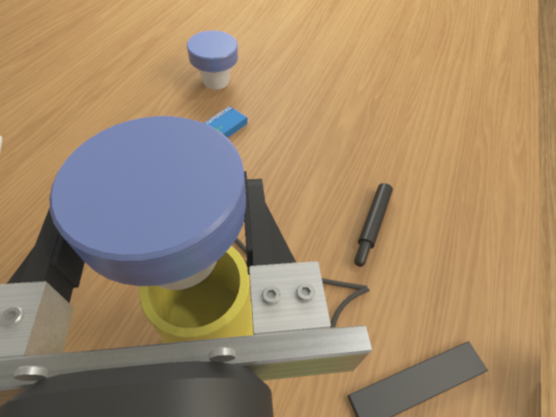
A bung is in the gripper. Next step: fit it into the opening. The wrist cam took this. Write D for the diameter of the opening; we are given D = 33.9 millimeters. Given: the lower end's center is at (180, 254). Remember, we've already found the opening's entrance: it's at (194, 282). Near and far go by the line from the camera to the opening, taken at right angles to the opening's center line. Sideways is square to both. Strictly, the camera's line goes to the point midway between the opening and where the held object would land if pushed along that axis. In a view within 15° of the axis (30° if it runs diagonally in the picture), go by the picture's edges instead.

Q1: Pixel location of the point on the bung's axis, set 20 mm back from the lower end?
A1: (167, 221)
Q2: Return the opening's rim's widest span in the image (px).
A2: 94
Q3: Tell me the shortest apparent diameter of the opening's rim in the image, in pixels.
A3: 82
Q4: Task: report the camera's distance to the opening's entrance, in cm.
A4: 14.0 cm
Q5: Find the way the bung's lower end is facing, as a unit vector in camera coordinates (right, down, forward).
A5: [-0.03, 0.59, 0.81]
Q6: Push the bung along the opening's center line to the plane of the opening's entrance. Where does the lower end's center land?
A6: (188, 274)
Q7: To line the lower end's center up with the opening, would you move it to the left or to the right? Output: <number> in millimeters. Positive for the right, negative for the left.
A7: 1
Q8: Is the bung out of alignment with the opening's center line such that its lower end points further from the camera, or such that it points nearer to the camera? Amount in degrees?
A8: 2 degrees nearer
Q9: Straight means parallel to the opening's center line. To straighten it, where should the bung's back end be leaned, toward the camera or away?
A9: It should be leaned toward the camera.
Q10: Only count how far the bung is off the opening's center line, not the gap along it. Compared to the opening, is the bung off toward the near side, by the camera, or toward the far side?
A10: Toward the far side, 4 mm.
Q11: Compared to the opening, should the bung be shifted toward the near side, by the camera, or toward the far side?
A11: Toward the near side, 4 mm.
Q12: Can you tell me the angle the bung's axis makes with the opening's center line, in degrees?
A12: 2
